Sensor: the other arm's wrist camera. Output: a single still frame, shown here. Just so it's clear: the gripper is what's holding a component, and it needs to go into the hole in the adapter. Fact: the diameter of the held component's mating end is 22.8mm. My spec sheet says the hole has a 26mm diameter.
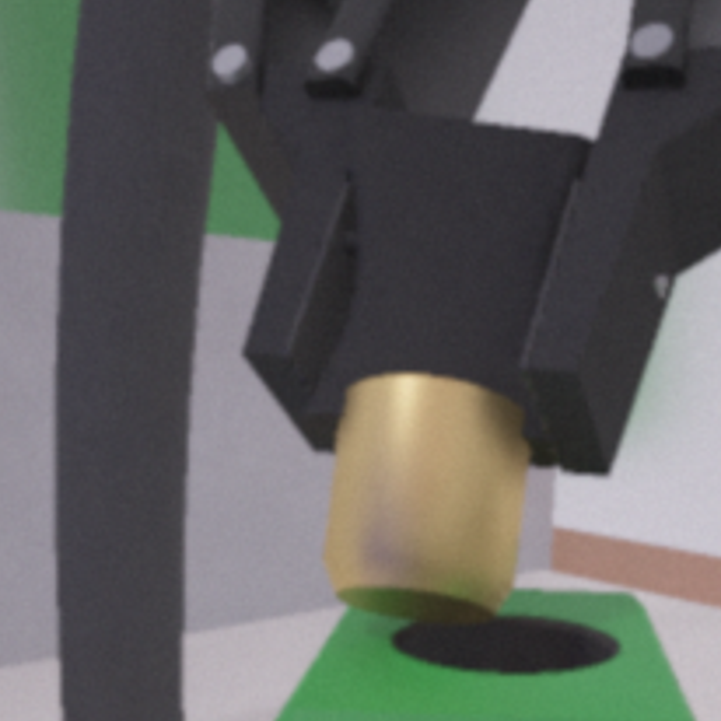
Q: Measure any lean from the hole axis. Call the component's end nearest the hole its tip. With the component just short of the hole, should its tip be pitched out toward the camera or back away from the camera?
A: Back away from the camera
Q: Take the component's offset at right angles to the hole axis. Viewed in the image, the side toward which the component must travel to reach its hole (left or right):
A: Right
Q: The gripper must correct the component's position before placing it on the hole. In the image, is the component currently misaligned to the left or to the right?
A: To the left
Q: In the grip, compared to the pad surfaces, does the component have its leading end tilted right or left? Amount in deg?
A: 5° right
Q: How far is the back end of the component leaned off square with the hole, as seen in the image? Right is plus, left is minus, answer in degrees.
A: 6°
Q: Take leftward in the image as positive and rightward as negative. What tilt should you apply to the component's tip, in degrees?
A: -6°
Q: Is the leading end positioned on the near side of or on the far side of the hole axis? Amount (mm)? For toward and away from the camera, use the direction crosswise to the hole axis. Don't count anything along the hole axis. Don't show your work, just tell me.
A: 1 mm to the near side
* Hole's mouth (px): (505, 641)
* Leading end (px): (415, 606)
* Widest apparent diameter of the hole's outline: 215 px
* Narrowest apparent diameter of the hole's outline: 57 px
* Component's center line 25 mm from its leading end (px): (439, 401)
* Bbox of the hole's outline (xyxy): [398, 615, 613, 672]
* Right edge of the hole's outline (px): (612, 643)
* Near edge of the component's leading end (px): (415, 589)
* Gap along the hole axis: 4 mm
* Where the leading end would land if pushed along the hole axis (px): (415, 640)
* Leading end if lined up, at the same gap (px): (507, 607)
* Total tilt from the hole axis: 26°
